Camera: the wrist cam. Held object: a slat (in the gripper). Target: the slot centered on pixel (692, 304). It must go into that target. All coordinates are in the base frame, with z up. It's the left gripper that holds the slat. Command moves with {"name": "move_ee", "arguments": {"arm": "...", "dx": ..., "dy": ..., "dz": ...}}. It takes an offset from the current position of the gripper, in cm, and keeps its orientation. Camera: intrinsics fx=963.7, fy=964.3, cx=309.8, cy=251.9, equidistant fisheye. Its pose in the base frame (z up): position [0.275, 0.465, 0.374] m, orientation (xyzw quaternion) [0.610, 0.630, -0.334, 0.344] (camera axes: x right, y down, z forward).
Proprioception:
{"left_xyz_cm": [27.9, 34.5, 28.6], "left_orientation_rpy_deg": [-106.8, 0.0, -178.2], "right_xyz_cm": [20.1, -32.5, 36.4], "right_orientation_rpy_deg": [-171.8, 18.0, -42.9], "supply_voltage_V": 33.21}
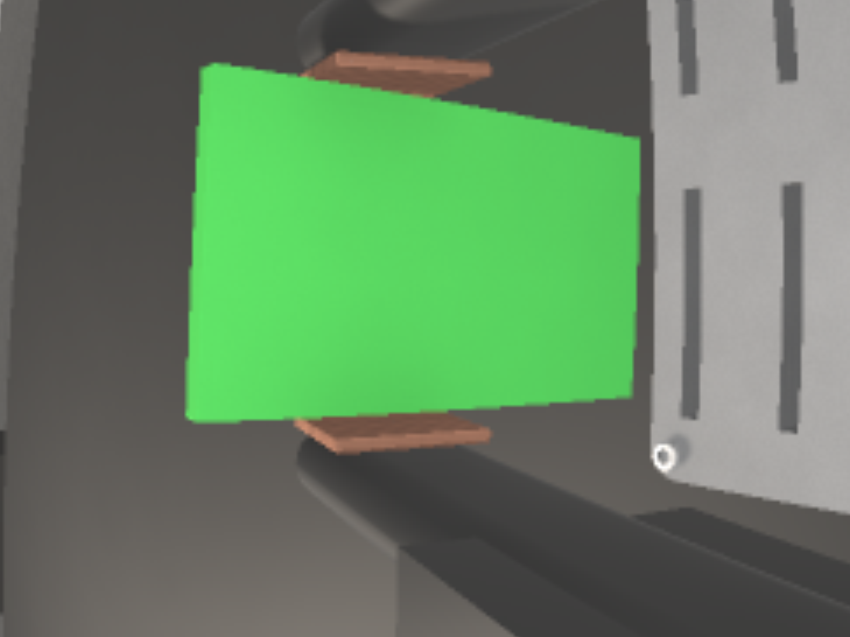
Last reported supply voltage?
33.21 V
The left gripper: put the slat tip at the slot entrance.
{"name": "move_ee", "arguments": {"arm": "left", "dx": 0.8, "dy": -0.4, "dz": -2.8}}
